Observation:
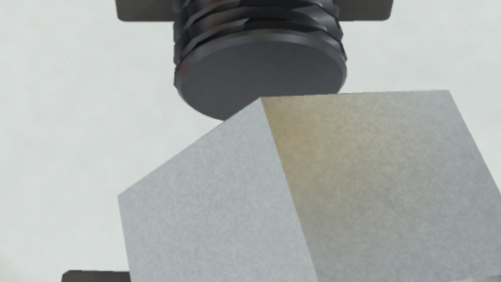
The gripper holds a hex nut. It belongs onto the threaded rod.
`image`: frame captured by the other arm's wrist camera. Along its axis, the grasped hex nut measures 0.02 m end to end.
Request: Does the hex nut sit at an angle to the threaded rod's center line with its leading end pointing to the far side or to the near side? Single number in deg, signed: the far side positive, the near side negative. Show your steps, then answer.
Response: If it were straight, the hex nut would be seen about 67° from end-on
It's seen about 67° from end-on
Its rear end leans 67 - 67 = 0°
Final answer: 0
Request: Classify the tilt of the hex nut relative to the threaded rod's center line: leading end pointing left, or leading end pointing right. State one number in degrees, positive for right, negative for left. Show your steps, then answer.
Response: Leading end at (293, 180)
10 mm back along its center line: (317, 257)
If it were straight, that would be at (301, 260)
The difference has a component of 16.3 px right
At about 8.74 px/mm, that's 16.3 / 8.74 = 1.9 mm
Its rear end leans asin(1.9 / 10) = 11° that way, so its leading end points left
Final answer: -11
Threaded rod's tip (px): (261, 86)
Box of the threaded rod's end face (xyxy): [181, 41, 342, 123]
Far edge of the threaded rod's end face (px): (265, 123)
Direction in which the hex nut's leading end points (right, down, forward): [-0.20, -0.79, 0.58]
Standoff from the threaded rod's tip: 14.0 mm
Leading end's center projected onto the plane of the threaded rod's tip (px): (282, 82)
